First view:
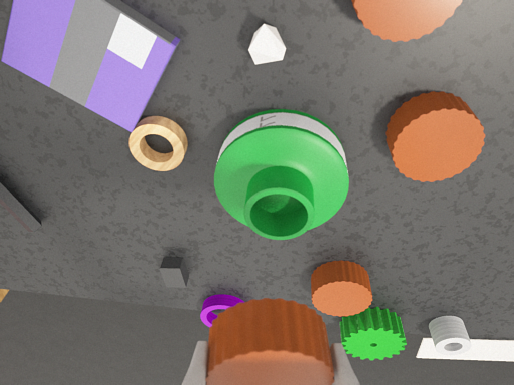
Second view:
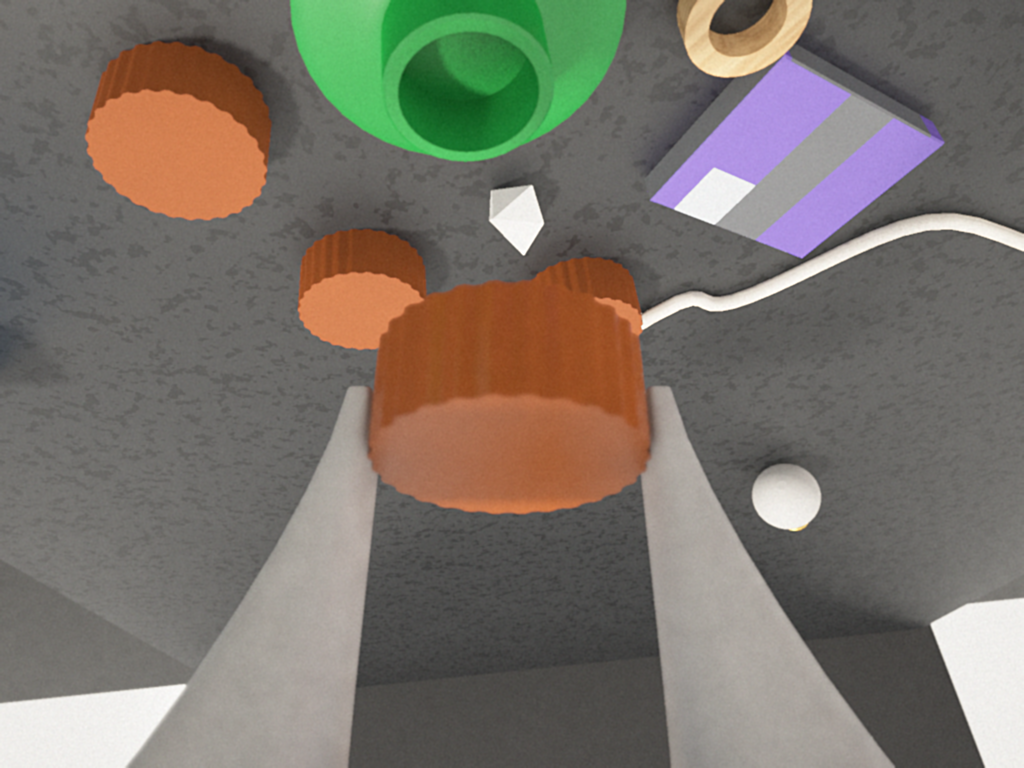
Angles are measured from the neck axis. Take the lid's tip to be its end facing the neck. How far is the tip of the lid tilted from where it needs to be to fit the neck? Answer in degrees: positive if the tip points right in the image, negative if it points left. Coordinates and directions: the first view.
-5.7°

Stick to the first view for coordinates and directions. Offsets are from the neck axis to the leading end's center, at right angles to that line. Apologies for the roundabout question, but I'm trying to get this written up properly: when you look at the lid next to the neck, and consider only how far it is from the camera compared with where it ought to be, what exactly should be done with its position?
Move it farther from the camera

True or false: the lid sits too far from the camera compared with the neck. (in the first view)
False

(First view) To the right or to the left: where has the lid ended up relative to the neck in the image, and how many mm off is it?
To the left, 1.8 mm
